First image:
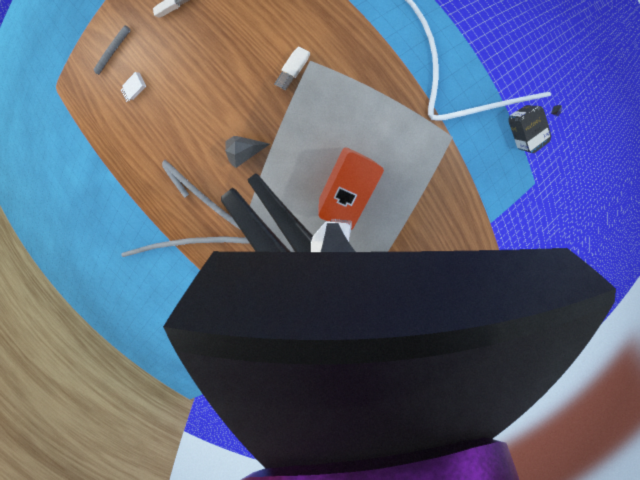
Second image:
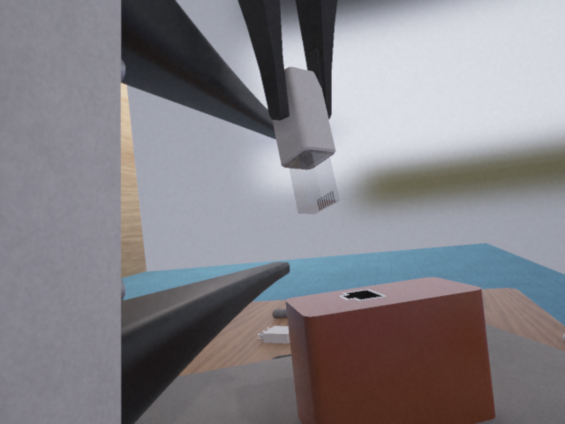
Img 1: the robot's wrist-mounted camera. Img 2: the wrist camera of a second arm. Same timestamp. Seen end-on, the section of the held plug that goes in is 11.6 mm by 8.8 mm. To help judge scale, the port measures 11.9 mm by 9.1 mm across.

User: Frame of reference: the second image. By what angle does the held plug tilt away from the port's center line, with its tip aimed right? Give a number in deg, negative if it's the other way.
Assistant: +6
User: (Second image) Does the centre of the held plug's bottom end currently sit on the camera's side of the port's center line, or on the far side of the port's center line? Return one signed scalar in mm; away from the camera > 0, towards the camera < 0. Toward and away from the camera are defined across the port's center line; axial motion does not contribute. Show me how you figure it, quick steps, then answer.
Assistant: The second image: tip at (318, 207), port at (363, 294)
The first image: tip at (341, 224), port at (345, 196)
Let g be the gap along the axis, d the offset away from the second image's camera, and s the offset to the right in the second image
s ≈ -10.1 mm
In the second image it looks 25.4 mm out along the axis: 0.98 g + 0.2 d + 0.01 s = 25.4
In the first image it looks 15.3 mm out along the axis: 0.3 g - 0.85 d - 0.44 s = 15.3
Solving: g = 26.7 mm, d = -3.3 mm
Answer: -3.3
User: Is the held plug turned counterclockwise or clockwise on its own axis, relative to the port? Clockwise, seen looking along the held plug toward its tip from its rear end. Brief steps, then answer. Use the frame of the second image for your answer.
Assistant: Across its tip, its midline runs from (306, 207) to (330, 208)
Matched to the port, that would run from (304, 209) to (333, 205)
So it's rolled about 24° counterclockwise
Answer: Counterclockwise
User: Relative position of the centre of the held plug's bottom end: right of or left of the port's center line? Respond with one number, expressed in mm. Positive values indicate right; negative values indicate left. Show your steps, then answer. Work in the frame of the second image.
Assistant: Tip at (318, 207), port at (363, 294)
Gap along the axis ≈ 26.7 mm
Pushed straight in, it lands at (328, 300)
Its miss has a component of 35.2 px left
Scale that way ≈ 3.47 px/mm
Offset = 35.2 / 3.47 = 10.1 mm
Answer: -10.1
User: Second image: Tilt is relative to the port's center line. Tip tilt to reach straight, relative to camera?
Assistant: 15° away from the camera.
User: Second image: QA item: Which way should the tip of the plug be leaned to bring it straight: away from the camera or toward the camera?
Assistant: The tip should be leaned 15° away from the camera.
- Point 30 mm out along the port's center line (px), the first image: (350, 211)
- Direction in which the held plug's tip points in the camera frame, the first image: [0.26, -0.34, 0.90]
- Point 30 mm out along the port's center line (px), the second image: (352, 192)
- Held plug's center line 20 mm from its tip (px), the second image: (305, 145)
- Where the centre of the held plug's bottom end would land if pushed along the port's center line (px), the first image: (338, 209)
